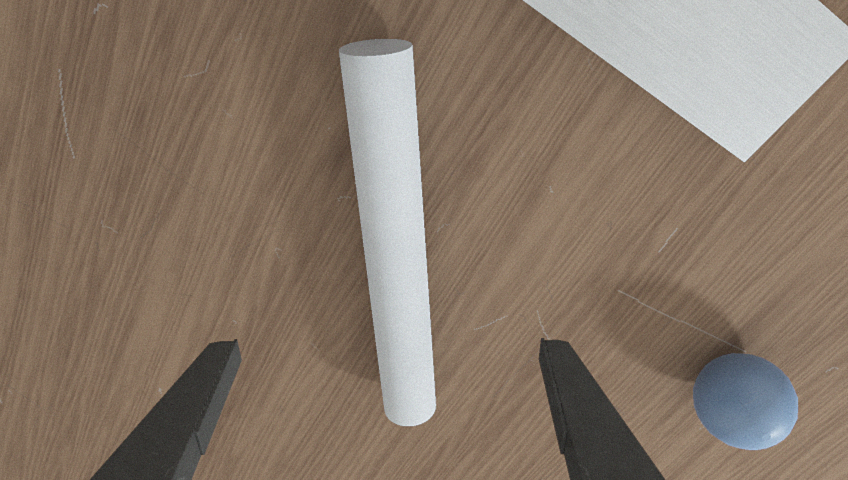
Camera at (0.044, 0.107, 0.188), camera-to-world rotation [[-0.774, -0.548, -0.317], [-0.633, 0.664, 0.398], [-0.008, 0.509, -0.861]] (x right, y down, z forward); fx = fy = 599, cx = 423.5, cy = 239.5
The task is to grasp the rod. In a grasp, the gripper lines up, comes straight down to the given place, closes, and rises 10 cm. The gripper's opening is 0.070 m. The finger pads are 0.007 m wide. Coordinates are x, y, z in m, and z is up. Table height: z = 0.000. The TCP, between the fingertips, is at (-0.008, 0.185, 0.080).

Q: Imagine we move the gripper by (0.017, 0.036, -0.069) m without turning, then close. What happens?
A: A finger hits the rod on the way in.
